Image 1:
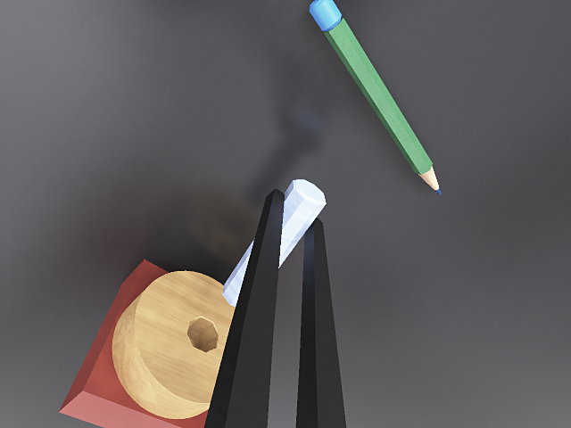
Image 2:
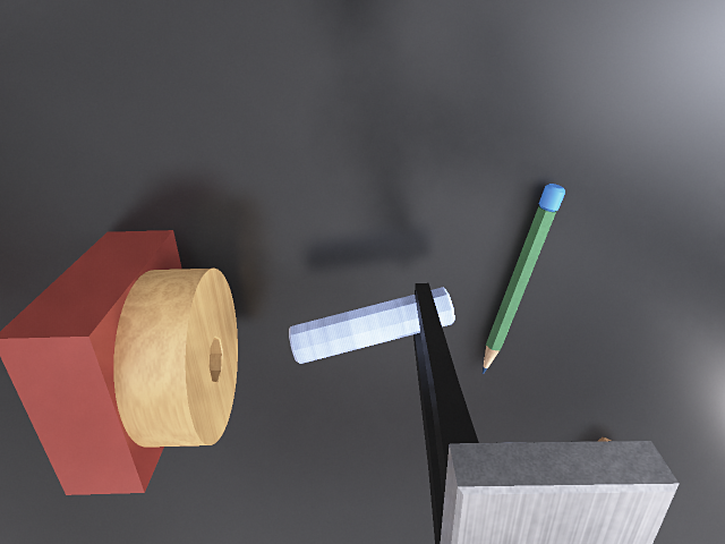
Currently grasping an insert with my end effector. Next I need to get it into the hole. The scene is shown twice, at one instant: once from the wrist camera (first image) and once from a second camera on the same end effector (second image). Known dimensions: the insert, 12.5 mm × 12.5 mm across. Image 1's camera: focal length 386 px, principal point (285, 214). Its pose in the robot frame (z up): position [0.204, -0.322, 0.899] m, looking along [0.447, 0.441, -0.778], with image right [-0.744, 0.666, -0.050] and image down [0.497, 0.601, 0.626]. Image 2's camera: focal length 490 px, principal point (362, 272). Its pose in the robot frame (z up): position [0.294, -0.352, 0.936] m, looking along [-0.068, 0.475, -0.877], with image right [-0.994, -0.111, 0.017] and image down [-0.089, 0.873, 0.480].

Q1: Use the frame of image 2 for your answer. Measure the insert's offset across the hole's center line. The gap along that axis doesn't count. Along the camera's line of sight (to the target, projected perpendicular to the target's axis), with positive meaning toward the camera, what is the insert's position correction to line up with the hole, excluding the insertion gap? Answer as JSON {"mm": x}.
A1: {"mm": 2}

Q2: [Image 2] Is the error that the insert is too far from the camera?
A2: Yes
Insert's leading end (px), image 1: (236, 296)
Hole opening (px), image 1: (203, 333)
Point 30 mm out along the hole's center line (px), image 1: (245, 301)
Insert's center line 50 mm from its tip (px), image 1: (302, 202)
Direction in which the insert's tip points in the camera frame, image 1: [-0.50, 0.74, 0.46]
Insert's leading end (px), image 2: (293, 345)
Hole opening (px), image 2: (216, 359)
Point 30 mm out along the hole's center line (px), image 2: (305, 357)
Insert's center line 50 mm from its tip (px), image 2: (434, 309)
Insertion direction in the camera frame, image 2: [-1.00, 0.03, 0.00]
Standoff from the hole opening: 26 mm
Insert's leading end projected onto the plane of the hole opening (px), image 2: (218, 347)
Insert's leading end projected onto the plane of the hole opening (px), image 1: (201, 324)
